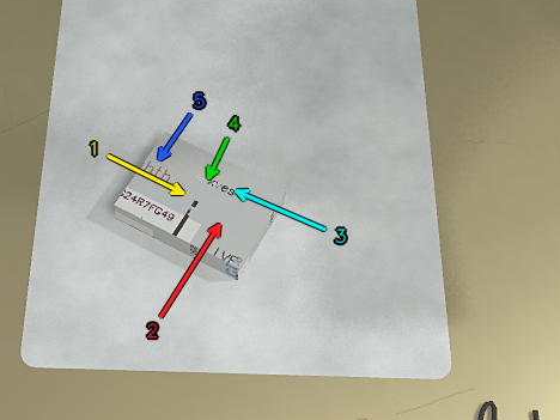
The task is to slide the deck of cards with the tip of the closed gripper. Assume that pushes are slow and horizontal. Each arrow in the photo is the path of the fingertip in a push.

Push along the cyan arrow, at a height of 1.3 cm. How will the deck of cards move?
It slides, and turns counterclockwise by about 20° (seen from above).
